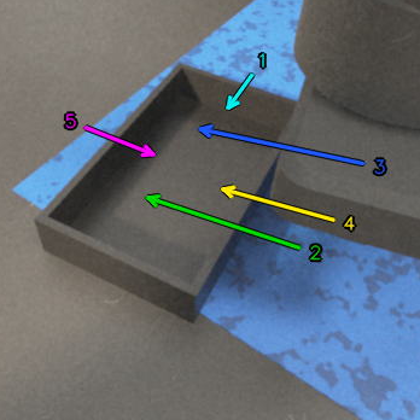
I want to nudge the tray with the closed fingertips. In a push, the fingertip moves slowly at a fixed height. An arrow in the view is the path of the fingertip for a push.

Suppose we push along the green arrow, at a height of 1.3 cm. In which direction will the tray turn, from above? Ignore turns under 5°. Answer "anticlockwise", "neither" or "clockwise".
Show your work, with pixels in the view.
The push goes from (299, 247) to (148, 197).
In the view, it goes mostly left.
The center of mass is at (184, 177). Projected to the push's height, it's at (185, 170).
The push's line passes below the center of mass.
Pushing left, below the center of mass, turns it clockwise.
Answer: clockwise
